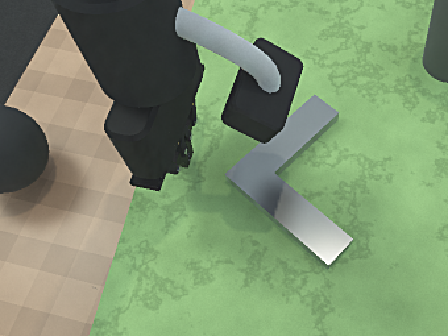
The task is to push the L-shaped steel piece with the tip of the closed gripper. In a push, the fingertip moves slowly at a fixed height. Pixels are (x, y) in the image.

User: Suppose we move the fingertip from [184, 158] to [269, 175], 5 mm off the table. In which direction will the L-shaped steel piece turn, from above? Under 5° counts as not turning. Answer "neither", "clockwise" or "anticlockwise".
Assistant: anticlockwise
